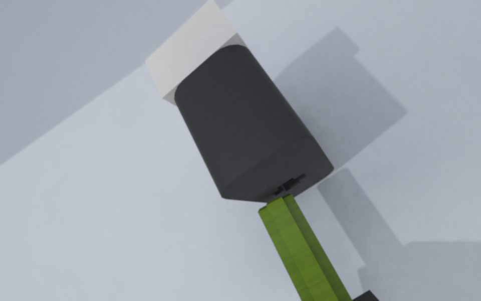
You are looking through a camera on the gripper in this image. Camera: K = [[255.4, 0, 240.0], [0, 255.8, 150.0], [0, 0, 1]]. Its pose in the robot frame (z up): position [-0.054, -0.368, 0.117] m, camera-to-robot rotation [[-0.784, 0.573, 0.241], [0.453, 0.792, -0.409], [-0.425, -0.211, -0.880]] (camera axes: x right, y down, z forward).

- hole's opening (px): x=289, y=185
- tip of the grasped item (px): x=274, y=202
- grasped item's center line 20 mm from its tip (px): x=297, y=246
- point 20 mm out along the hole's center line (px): x=314, y=224
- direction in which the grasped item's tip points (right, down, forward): [-0.42, -0.81, 0.41]

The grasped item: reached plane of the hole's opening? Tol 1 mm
no
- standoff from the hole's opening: 4.0 mm
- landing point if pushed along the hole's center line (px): x=269, y=194

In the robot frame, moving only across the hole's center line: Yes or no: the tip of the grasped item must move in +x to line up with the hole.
no

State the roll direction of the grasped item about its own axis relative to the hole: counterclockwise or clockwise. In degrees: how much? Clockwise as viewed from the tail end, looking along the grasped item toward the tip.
15° clockwise

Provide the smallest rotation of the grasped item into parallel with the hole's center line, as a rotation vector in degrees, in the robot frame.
[-1, 0, 2]

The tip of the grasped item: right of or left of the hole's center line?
left

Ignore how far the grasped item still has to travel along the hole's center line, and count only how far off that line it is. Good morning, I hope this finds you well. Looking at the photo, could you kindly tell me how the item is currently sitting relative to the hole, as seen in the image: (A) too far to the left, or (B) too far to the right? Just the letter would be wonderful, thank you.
A

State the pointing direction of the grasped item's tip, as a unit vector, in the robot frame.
[-0.04, -1.00, -0.01]

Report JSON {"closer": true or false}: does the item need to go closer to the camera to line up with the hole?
{"closer": false}

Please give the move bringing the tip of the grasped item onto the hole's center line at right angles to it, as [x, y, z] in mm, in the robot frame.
[-8.6, 0.0, -5.9]
